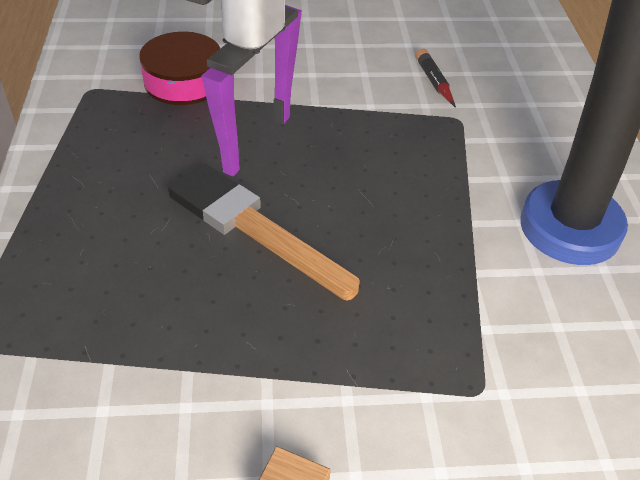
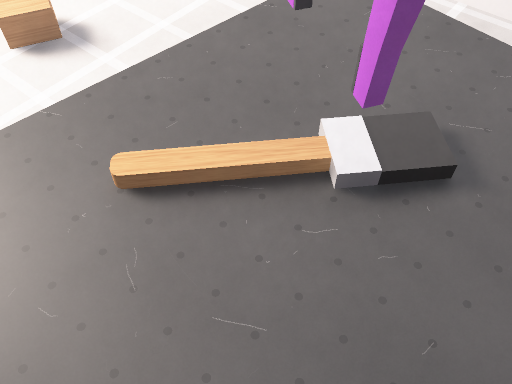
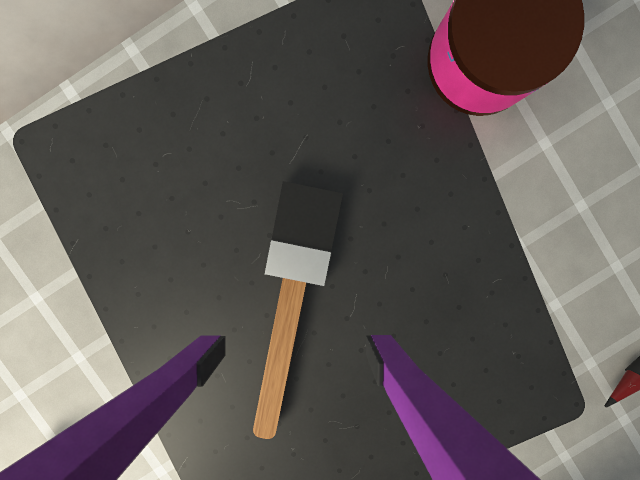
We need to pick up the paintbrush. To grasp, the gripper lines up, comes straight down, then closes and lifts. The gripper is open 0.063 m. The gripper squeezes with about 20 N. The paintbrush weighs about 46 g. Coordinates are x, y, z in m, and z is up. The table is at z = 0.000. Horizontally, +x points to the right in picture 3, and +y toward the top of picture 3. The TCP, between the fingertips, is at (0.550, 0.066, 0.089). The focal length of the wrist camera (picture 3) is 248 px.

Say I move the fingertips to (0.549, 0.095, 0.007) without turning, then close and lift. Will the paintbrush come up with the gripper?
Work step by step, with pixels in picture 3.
Open fingertips: (262, 257) and (344, 257)
Their height above the table: 0.007 m
Way in: clear.
The fingers overlap it by 0.006 m from their tips.
Width at the pads: 0.048 m
Once gripped, the pads press on it about 5° from head-on.
Weight: about 46 g
Center of mass: (293, 286), 0.024 m horizontally from the middle of where it's gripped
The pads can hold that.
Answer: Yes.
